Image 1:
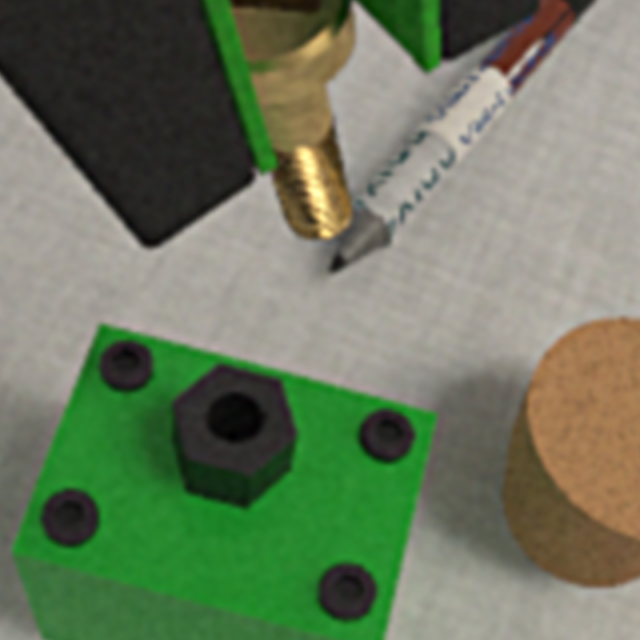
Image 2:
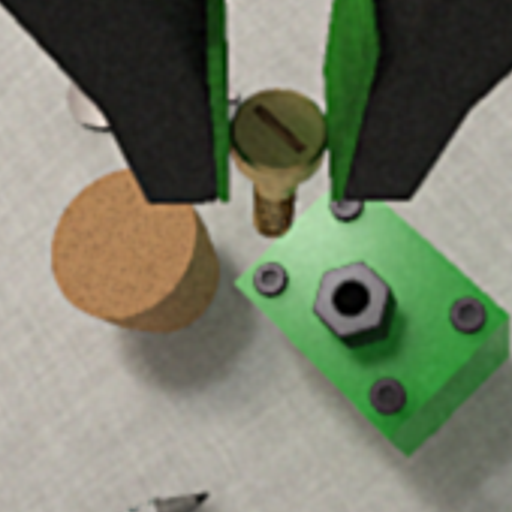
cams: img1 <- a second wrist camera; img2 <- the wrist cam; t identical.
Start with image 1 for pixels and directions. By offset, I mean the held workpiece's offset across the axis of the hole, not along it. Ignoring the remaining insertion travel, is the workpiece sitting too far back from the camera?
Yes.
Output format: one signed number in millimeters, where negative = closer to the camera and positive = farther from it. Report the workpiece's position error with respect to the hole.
2
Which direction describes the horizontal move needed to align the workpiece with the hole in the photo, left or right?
Left
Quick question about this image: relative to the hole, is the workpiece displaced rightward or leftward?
It's displaced rightward.
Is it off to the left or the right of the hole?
right
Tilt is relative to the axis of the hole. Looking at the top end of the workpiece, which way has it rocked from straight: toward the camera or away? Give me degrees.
Toward the camera, 10°
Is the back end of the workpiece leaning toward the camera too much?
Yes
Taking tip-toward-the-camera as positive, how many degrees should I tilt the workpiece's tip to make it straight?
10 degrees
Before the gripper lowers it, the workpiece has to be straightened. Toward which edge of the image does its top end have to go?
Right
